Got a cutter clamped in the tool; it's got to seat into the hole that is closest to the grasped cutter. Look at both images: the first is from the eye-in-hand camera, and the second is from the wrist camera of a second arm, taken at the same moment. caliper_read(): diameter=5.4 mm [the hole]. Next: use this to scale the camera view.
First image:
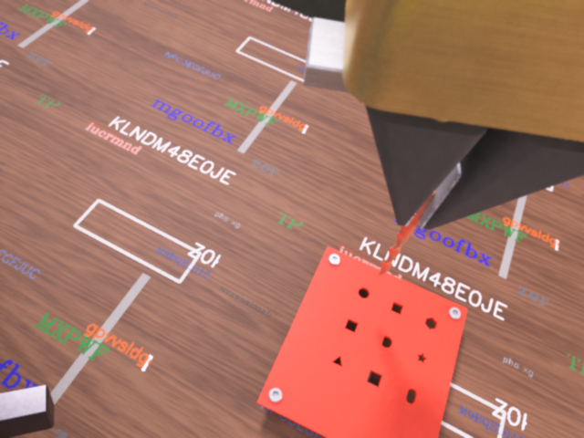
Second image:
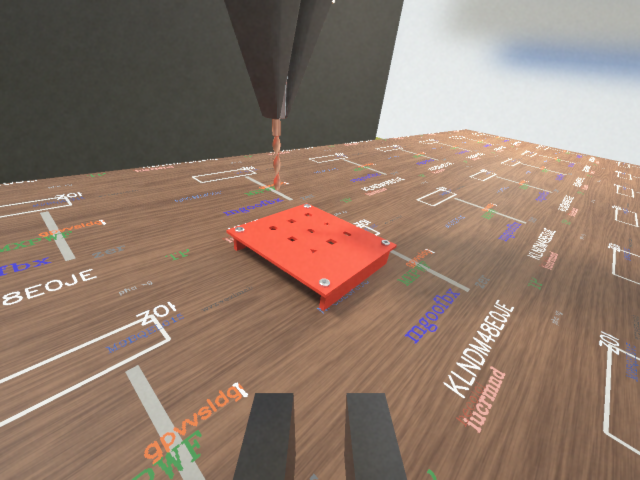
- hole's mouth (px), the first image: x=363, y=292
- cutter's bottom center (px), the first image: x=381, y=272
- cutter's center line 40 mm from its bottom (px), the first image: x=413, y=217
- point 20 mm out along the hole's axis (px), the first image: x=375, y=275
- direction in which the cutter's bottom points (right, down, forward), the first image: [-0.11, 0.56, 0.82]
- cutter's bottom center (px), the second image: x=277, y=189
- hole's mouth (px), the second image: x=273, y=228
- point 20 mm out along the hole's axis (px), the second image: x=274, y=198
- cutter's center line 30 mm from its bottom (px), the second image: x=276, y=136
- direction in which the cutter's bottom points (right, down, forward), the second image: [-0.06, 0.87, 0.49]
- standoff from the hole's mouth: 26.0 mm
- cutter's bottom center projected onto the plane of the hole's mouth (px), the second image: x=275, y=228
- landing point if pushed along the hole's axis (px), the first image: x=365, y=295

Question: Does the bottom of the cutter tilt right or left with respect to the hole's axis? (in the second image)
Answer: right

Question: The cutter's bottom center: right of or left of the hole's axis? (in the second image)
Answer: right

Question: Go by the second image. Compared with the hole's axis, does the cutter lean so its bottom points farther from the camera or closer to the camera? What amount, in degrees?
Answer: closer, 1°

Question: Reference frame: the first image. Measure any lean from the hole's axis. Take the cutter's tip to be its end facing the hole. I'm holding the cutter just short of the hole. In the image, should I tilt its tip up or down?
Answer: Up
